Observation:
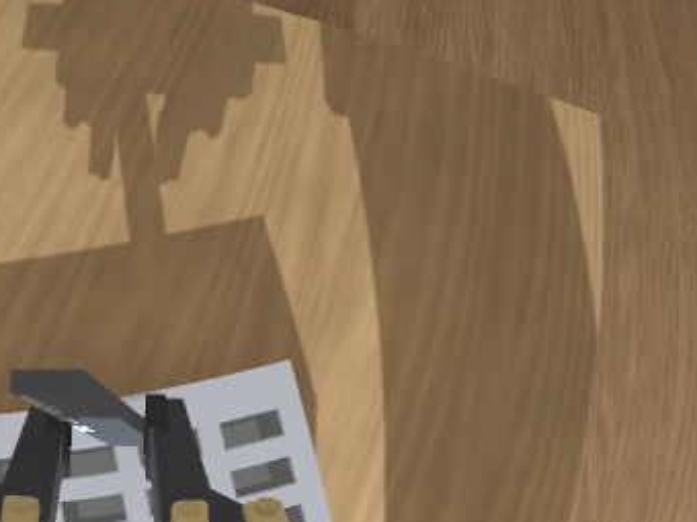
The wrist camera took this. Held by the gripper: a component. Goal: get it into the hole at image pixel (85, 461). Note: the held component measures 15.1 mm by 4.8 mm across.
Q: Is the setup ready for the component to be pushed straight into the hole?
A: Not yet. Tilt the component's rear end 12° to the right and 6° toward the bottom of the picture, pivoting on its leading end. Twist it 11° anticlockwise, as seen from its rear end. Move the component 16.7 mm to the left and 7.1 mm toward the bottom of the picture. Then push it straight in.
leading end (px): (136, 438)
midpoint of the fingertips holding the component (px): (108, 418)
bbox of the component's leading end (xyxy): [111, 430, 161, 446]
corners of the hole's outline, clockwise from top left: (53, 452), (112, 443), (117, 470), (57, 479)

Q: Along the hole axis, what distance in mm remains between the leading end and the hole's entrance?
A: Hard to tell from nearly end-on: probably 0 to 19 mm. A side view would help.
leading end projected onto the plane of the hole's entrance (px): (137, 440)
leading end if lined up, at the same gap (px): (81, 461)
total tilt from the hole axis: 13°
